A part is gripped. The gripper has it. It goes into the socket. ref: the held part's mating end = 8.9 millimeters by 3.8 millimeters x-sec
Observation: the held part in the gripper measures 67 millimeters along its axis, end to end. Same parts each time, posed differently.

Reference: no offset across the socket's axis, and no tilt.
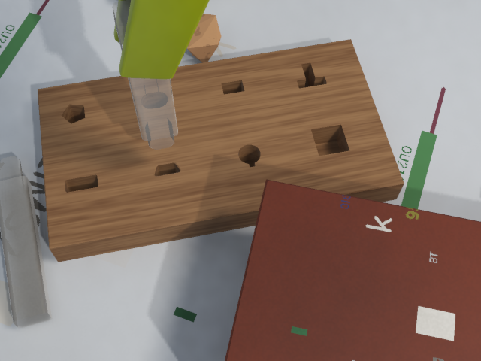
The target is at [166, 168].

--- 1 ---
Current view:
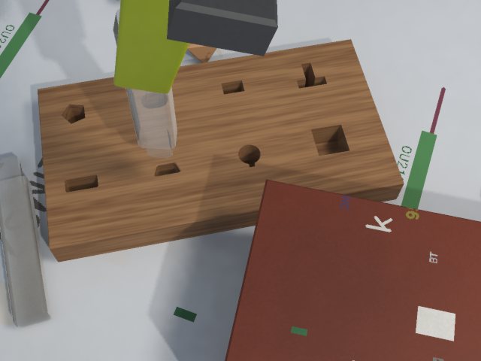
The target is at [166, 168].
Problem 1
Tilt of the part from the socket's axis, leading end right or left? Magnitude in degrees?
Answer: left, 1°
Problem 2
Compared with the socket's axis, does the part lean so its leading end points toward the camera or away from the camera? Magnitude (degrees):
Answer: away, 1°
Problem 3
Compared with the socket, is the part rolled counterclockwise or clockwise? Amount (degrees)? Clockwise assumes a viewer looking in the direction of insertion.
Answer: clockwise, 14°
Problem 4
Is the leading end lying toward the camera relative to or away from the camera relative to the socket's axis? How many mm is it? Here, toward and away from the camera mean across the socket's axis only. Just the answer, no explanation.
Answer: toward, 4.5 mm
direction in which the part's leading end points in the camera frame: [-0.02, 0.46, 0.89]

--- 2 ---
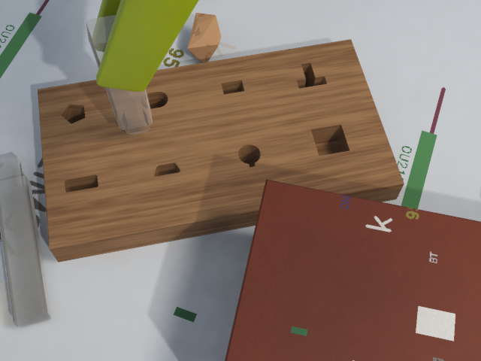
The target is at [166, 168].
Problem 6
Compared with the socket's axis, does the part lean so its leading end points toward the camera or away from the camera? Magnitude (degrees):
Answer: away, 7°
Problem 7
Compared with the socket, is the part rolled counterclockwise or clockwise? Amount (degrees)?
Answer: 0°
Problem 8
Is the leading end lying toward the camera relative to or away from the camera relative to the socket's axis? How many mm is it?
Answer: away, 17.7 mm
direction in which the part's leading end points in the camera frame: [-0.01, 0.35, 0.94]

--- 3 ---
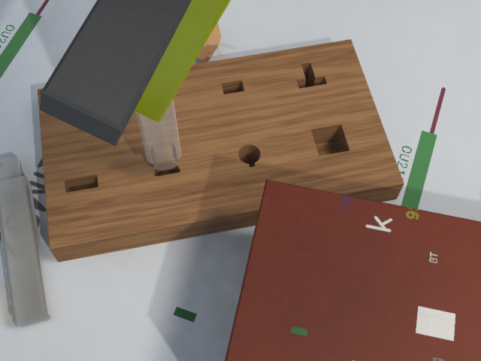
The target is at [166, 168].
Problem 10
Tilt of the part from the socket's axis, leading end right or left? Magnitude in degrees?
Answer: 0°
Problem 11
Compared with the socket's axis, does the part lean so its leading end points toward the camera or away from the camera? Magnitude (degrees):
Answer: 0°
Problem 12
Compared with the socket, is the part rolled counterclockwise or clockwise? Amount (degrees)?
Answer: 0°
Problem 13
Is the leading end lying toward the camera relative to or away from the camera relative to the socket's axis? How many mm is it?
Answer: toward, 0.1 mm
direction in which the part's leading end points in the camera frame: [-0.01, 0.46, 0.89]

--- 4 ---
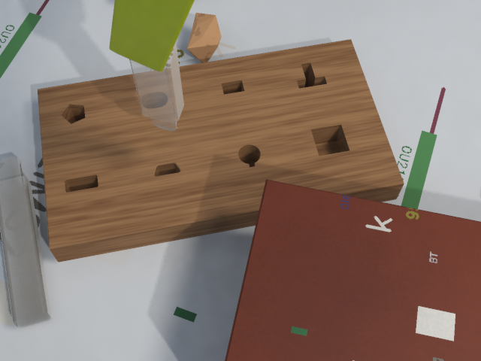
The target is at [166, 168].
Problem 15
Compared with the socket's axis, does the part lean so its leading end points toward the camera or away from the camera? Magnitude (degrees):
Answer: away, 3°
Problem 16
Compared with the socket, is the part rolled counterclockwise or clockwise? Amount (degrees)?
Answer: clockwise, 28°
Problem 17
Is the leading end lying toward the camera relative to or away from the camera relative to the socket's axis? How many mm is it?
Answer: away, 1.4 mm
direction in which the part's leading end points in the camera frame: [-0.01, 0.41, 0.91]

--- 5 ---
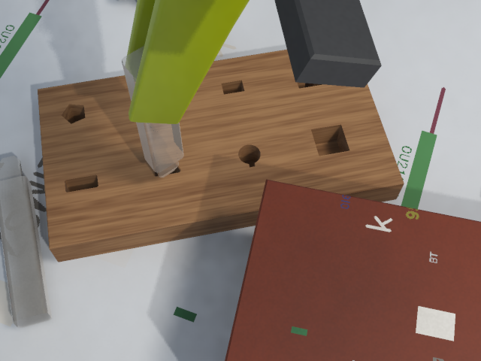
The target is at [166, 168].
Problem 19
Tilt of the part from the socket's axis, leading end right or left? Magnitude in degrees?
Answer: 0°
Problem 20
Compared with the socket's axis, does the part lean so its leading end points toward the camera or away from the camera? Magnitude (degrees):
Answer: away, 1°
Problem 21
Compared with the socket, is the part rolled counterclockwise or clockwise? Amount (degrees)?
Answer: counterclockwise, 26°
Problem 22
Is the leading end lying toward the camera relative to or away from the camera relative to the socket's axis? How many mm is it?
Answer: toward, 2.0 mm
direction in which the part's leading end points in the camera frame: [-0.01, 0.45, 0.90]

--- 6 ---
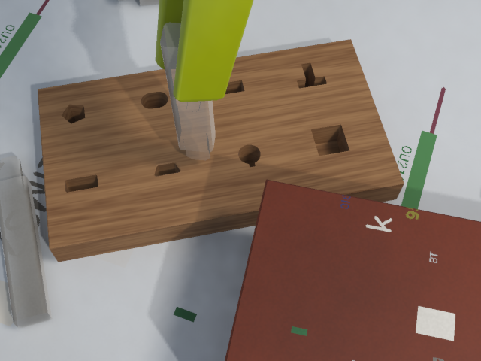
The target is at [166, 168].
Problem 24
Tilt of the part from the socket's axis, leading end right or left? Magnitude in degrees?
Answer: right, 1°
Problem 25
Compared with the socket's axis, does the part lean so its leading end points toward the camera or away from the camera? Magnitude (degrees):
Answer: 0°
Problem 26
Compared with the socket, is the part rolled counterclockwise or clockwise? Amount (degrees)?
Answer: clockwise, 18°
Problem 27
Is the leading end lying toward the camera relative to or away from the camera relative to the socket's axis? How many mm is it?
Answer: away, 0.2 mm
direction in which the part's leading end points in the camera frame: [0.02, 0.46, 0.89]
